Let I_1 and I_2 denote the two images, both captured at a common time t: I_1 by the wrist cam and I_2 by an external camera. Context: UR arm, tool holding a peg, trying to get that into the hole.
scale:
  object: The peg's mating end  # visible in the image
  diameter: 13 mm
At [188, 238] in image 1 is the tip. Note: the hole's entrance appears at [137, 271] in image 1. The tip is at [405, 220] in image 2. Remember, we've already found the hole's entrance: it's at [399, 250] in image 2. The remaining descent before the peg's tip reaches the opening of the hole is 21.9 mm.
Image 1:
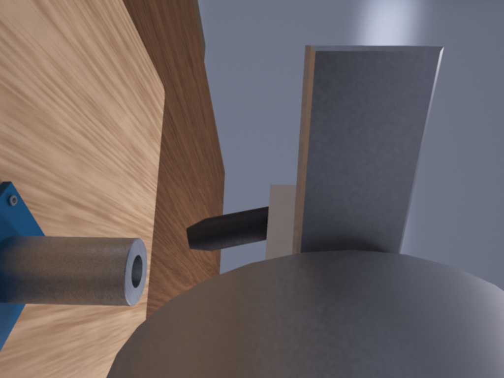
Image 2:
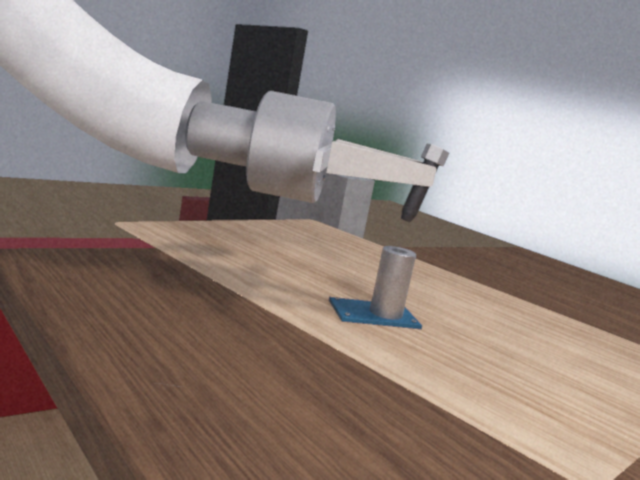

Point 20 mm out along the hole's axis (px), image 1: [186, 272]
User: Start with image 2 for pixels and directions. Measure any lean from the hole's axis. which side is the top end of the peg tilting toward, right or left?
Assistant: right
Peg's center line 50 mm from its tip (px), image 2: [431, 163]
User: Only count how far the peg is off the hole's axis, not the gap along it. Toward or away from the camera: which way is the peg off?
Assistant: Away from the camera
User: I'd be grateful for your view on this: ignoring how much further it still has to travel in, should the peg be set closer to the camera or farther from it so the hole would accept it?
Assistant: closer
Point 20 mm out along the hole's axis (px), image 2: [404, 226]
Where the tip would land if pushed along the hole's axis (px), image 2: [399, 246]
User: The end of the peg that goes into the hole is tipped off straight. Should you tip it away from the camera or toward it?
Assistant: away
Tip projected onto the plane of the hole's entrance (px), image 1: [132, 237]
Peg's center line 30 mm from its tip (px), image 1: [263, 223]
